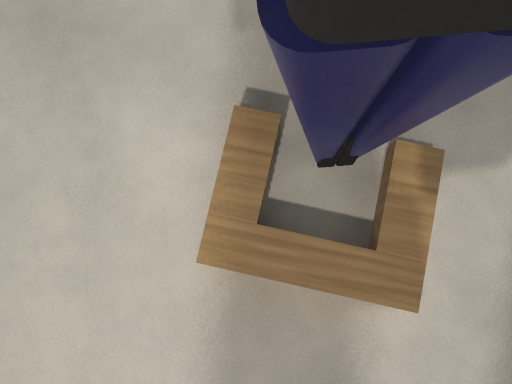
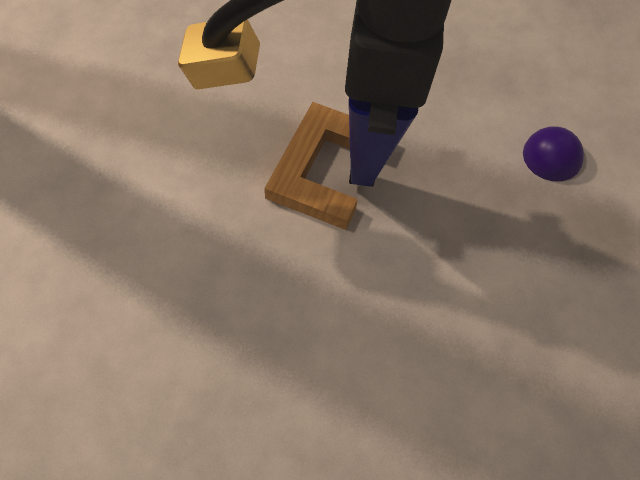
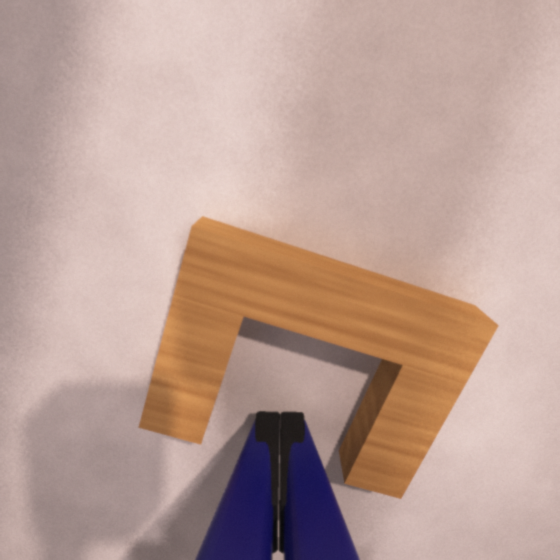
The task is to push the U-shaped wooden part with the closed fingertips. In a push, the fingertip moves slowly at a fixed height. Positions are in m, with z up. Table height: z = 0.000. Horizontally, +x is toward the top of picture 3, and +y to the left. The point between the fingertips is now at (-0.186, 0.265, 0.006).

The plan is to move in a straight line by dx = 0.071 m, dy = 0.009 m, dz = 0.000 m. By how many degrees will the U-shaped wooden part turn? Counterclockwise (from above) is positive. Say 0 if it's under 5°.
-21

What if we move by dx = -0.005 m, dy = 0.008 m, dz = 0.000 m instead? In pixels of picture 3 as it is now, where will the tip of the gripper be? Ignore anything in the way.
(255, 445)
